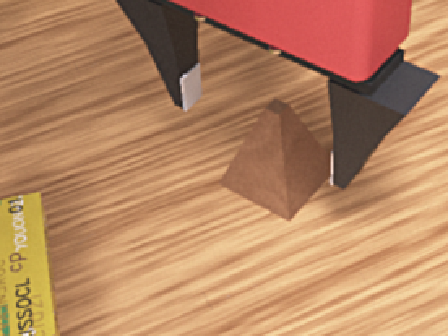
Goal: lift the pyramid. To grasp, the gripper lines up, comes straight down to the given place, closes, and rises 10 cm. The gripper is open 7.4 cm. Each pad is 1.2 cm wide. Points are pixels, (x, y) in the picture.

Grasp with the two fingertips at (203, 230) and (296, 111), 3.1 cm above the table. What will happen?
It's held firmly, and lifts cleanly.
